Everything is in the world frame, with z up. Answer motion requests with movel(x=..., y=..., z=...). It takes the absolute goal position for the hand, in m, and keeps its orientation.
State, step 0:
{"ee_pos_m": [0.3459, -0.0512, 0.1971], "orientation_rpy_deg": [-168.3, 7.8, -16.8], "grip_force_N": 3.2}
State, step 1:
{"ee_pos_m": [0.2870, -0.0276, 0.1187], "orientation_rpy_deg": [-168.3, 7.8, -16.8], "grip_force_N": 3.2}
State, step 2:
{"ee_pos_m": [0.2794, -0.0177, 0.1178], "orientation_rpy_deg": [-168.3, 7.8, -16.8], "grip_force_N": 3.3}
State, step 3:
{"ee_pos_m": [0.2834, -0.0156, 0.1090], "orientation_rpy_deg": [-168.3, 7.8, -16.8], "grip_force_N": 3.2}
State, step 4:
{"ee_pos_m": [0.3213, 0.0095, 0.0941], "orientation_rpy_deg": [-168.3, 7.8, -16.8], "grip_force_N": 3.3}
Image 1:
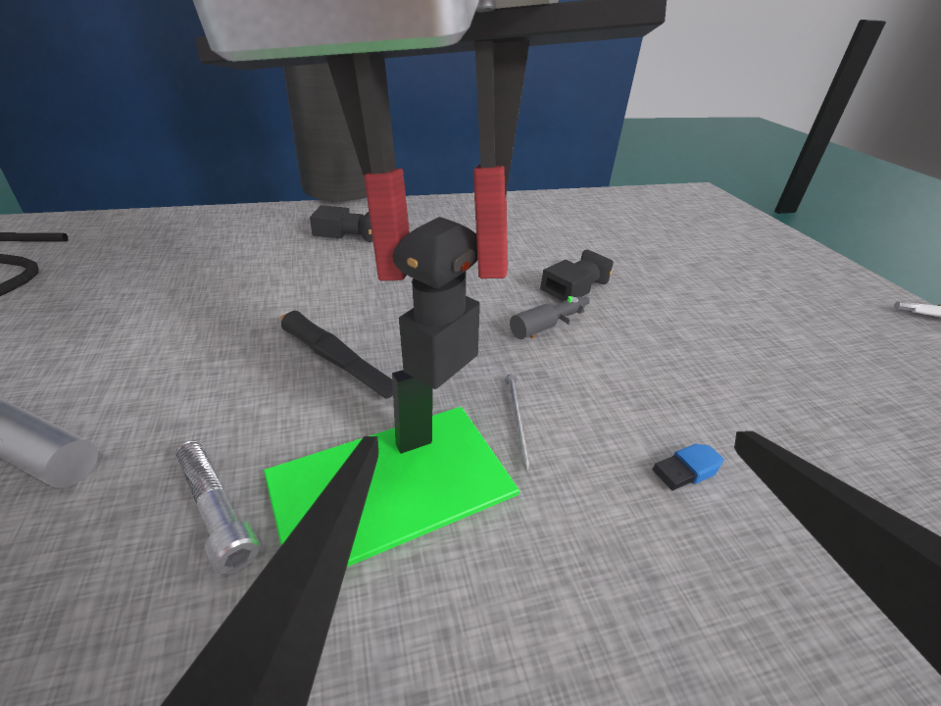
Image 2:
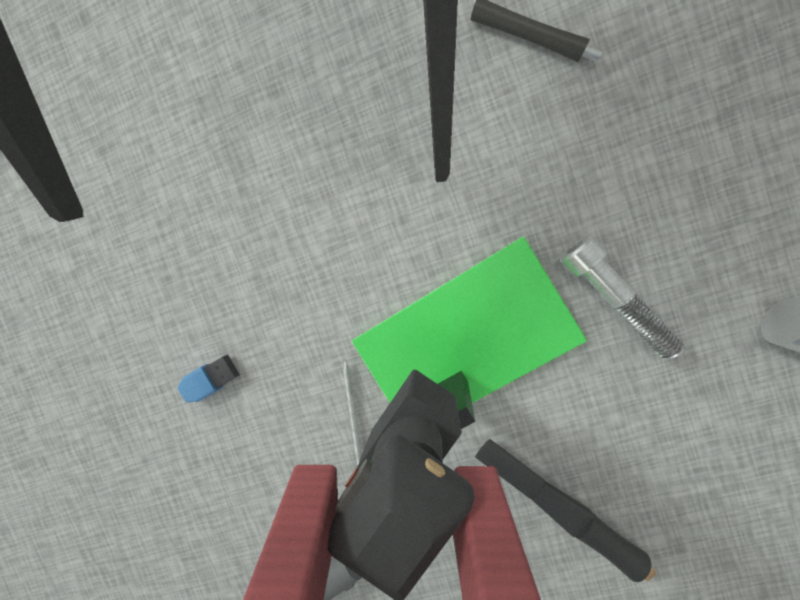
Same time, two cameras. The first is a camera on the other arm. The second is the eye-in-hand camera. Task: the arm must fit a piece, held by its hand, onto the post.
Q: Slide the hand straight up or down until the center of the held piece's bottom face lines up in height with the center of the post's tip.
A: movel(x=0.3213, y=0.0095, z=0.0806)
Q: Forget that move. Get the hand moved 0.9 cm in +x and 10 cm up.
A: movel(x=0.3303, y=0.0095, z=0.1941)
